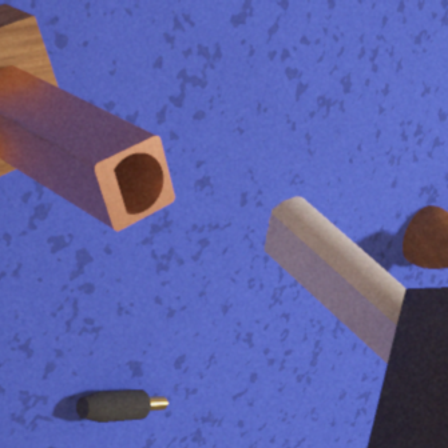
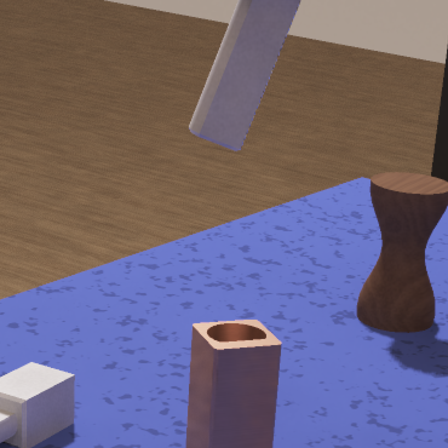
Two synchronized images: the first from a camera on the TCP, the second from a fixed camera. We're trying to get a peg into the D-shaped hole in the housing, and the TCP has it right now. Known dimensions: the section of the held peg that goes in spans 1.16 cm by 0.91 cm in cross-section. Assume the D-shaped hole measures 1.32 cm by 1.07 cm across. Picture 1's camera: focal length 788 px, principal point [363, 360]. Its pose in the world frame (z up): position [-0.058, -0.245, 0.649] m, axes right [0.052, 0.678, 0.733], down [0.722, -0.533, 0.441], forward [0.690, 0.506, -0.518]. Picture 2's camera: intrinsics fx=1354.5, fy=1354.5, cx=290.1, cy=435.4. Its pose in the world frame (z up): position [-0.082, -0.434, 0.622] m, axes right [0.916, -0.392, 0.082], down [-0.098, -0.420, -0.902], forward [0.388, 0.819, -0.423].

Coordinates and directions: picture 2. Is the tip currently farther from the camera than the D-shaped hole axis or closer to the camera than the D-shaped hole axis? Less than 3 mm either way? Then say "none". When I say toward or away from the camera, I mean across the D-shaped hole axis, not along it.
none
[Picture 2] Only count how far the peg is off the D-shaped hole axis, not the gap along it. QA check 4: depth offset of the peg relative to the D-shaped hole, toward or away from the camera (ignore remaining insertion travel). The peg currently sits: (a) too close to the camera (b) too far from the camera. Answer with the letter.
a
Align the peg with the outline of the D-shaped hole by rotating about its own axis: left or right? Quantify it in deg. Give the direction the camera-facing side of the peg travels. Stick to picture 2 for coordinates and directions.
Right, 2°
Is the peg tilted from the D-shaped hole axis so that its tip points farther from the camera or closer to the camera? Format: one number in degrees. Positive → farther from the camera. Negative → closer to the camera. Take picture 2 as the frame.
-8
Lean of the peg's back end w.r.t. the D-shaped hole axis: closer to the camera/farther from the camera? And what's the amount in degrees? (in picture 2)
Farther, 8°
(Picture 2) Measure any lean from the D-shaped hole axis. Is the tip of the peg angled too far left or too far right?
Too far left
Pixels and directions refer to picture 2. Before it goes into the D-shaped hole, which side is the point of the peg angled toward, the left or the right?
It's angled toward the left.
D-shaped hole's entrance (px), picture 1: [137, 184]
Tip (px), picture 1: [278, 221]
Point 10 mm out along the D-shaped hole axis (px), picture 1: [166, 200]
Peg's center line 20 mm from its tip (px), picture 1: [360, 295]
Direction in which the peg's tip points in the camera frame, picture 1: [-0.71, -0.66, 0.25]
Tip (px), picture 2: [213, 141]
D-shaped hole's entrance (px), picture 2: [236, 333]
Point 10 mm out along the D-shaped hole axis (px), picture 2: [239, 290]
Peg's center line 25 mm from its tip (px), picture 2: [260, 24]
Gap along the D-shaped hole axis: 42 mm
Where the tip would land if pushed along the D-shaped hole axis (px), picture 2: [202, 333]
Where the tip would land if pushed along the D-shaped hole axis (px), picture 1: [135, 147]
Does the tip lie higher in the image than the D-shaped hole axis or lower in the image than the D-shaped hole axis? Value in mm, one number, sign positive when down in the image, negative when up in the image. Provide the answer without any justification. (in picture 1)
-6
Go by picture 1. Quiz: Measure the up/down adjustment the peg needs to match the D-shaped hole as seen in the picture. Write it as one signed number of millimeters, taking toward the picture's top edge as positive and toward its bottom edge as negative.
-6 mm
